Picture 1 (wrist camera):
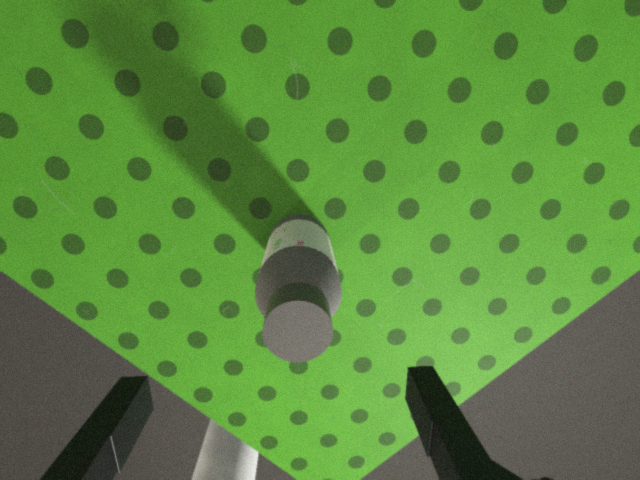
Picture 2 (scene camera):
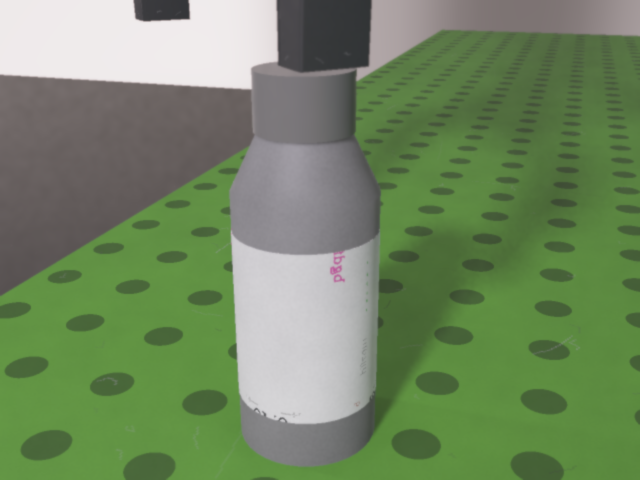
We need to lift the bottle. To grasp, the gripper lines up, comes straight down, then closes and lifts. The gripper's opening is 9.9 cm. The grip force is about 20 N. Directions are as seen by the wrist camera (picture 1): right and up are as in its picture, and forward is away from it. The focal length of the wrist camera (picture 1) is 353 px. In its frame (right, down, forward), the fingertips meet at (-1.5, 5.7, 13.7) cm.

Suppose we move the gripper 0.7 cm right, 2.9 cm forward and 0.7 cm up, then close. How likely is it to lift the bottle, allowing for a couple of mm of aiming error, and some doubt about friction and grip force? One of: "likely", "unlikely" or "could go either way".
unlikely

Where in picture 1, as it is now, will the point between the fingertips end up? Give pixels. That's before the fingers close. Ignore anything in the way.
(301, 347)
